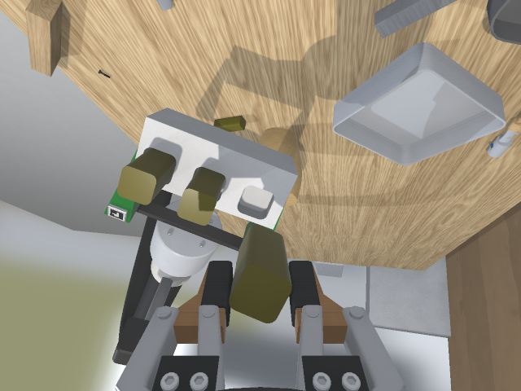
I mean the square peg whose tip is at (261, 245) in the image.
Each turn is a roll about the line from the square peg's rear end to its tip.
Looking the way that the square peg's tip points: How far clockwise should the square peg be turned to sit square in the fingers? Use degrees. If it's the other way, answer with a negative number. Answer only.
-25
